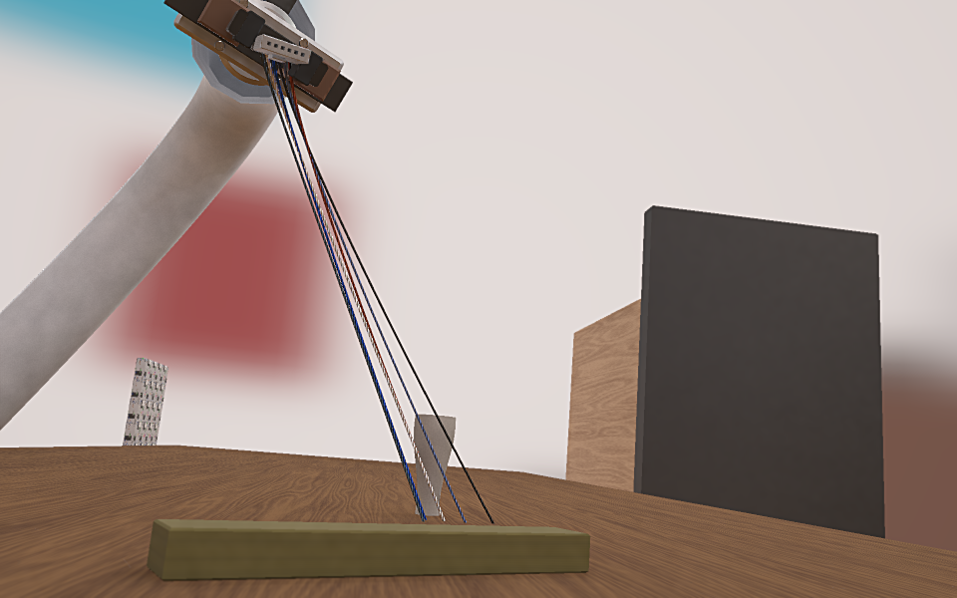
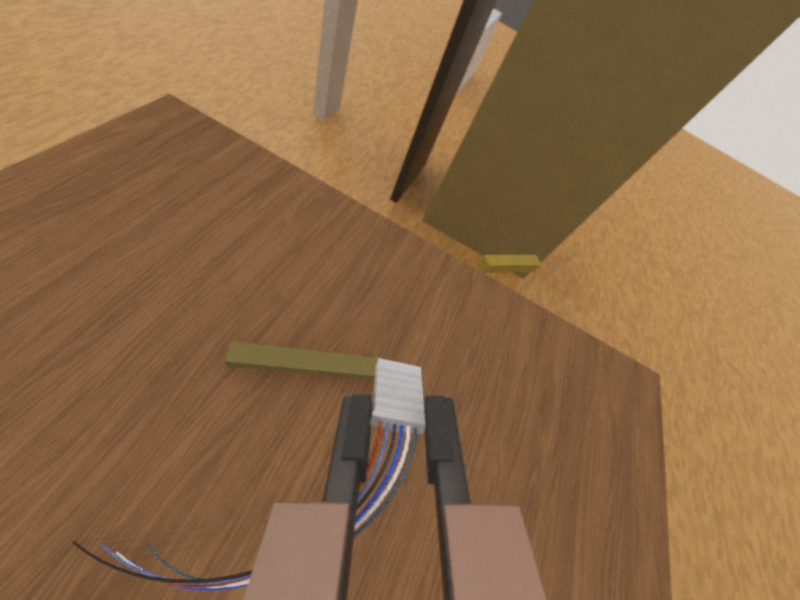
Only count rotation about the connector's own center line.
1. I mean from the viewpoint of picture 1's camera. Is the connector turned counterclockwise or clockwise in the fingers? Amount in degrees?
Counterclockwise, 15°
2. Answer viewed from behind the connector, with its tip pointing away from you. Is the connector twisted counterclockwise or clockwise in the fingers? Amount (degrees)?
Clockwise, 15°
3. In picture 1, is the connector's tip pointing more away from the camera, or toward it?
Toward
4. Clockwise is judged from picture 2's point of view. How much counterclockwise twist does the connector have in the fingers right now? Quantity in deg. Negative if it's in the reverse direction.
-15
